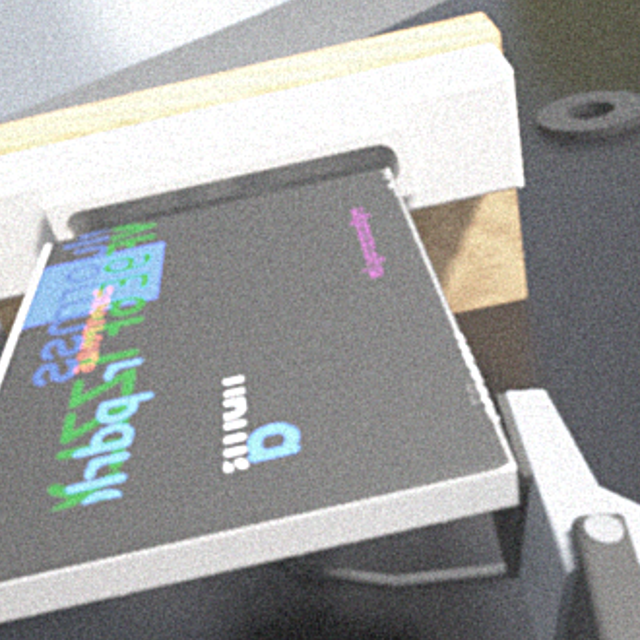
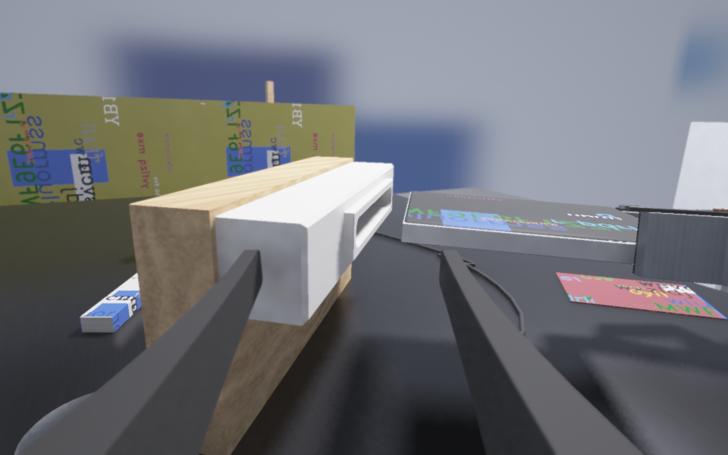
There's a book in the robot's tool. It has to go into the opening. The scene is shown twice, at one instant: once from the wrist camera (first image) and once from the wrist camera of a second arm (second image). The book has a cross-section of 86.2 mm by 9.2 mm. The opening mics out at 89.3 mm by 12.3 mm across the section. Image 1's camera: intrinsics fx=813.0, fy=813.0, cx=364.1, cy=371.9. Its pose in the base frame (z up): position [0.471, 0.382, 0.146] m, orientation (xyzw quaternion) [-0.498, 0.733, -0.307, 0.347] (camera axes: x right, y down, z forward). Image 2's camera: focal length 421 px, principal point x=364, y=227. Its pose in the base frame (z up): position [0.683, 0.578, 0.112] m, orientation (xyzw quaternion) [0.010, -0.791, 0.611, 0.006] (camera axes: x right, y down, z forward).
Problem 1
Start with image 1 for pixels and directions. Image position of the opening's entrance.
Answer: x=231, y=200

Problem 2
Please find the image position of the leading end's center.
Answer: x=223, y=219

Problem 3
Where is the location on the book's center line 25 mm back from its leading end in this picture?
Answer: x=223, y=268

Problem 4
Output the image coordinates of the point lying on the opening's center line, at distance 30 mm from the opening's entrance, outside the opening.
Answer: x=222, y=251

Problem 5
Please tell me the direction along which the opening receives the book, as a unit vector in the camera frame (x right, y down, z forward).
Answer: [-0.06, -0.57, 0.82]

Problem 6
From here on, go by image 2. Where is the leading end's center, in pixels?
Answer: x=407, y=211

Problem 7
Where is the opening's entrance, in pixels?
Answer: x=377, y=211

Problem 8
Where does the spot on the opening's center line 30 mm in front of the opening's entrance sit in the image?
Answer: x=440, y=215

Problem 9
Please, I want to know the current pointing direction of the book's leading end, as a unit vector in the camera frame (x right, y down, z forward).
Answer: [-0.99, -0.09, 0.12]

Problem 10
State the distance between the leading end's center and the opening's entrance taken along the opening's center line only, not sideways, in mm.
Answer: 14.5 mm

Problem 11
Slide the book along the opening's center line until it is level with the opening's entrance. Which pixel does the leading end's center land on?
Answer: x=377, y=209

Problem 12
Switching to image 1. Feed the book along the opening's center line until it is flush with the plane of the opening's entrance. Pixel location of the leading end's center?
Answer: x=228, y=196

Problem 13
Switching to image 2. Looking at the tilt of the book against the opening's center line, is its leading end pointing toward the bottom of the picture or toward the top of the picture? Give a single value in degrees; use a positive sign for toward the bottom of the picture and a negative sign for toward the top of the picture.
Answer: -1

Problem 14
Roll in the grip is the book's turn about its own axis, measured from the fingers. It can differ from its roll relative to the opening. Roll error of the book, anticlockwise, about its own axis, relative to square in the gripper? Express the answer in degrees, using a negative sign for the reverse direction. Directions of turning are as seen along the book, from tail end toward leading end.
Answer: 9

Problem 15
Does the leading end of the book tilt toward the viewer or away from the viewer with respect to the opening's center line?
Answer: Toward

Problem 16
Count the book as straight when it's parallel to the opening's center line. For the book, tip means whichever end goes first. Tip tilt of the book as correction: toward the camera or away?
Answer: As correction, the tip should be tilted 5° away from the camera.

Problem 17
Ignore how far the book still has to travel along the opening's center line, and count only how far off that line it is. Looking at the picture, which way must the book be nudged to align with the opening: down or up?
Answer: Down

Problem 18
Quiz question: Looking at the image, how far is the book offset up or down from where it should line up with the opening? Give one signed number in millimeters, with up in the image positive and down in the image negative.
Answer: +0.9 mm

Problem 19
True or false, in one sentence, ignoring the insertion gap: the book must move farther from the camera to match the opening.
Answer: True, it must move farther from the camera.

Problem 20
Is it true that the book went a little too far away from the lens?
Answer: No

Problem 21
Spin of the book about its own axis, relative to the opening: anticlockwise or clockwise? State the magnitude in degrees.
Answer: Clockwise, 2°
